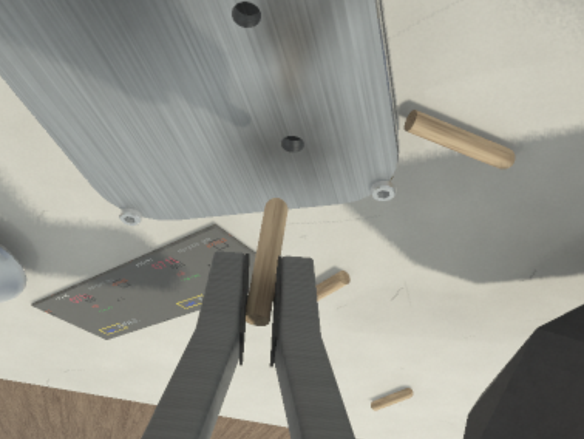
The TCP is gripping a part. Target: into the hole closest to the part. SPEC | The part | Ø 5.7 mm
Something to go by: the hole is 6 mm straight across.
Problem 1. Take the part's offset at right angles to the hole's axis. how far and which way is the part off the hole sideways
2 mm left
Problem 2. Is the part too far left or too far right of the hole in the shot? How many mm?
Left, 2 mm
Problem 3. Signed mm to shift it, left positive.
-2 mm
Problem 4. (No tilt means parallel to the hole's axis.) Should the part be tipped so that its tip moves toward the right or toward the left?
Its tip should move toward the left.
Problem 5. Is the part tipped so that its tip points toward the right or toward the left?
Its tip points toward the right.
